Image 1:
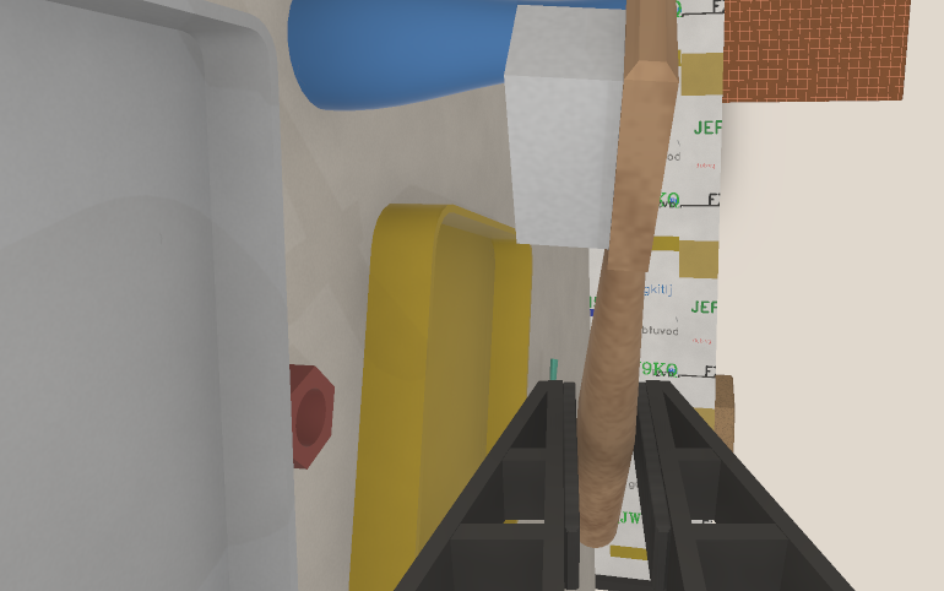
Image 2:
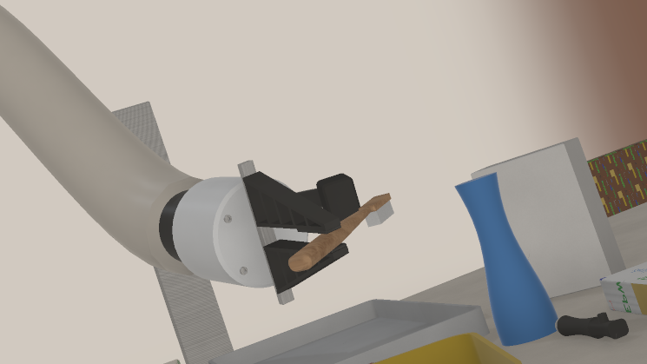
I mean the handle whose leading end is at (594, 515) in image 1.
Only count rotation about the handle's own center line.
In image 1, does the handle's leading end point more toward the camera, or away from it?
Away
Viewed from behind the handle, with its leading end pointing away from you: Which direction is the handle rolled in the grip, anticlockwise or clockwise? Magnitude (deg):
5 degrees clockwise
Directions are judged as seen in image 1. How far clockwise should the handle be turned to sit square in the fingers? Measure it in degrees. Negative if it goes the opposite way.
-5
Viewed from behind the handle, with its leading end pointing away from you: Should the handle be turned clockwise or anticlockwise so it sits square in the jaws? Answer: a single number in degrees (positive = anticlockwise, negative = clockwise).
5
